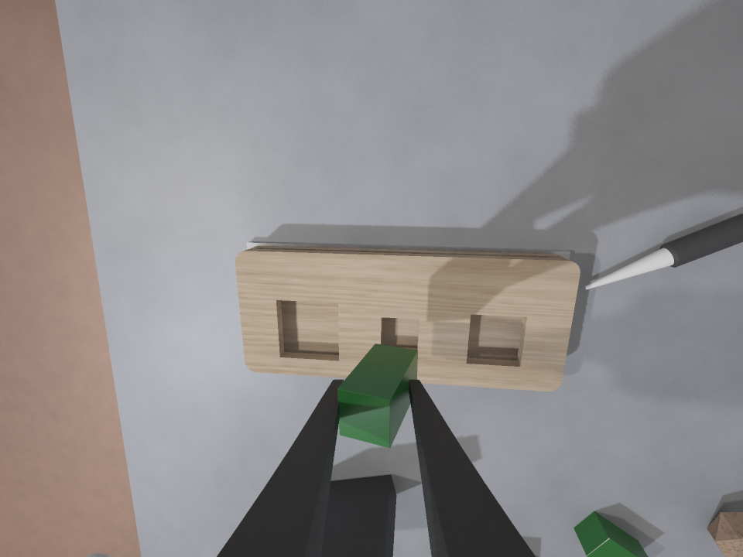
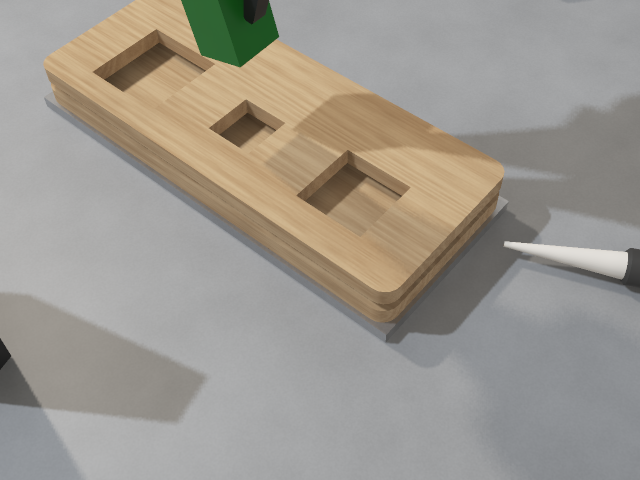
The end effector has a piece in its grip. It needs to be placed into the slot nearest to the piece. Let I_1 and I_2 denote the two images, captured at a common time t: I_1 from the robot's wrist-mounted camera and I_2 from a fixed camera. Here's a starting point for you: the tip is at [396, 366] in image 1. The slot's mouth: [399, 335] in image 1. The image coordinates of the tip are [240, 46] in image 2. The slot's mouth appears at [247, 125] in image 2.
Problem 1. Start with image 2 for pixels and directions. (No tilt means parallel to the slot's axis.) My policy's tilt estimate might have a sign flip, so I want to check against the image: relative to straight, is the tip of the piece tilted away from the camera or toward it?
The tip is tilted toward the camera.

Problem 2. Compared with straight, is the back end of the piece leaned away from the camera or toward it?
Away from the camera

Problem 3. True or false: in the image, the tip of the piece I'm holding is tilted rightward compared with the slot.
True

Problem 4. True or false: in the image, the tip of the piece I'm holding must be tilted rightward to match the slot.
False

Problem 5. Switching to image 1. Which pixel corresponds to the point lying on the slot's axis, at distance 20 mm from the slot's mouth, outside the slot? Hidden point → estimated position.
[397, 353]

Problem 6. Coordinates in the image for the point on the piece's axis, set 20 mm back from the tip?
[380, 392]

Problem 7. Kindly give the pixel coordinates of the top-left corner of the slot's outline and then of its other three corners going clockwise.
[381, 317], [419, 319], [417, 353], [380, 351]

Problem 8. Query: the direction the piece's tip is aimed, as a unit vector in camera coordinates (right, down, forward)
[0.35, -0.27, 0.90]

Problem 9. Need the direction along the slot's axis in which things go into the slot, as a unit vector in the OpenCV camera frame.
[0.10, -0.26, 0.96]

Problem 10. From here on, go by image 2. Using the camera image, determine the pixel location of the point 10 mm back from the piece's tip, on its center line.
[231, 19]

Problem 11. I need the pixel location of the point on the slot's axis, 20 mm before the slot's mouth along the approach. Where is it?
[242, 82]

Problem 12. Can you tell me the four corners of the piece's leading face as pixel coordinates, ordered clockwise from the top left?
[201, 56], [239, 26], [279, 37], [240, 68]

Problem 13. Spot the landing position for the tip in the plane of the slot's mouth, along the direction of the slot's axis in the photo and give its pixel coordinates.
[248, 124]

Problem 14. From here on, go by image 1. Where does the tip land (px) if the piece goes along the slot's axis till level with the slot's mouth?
[399, 334]
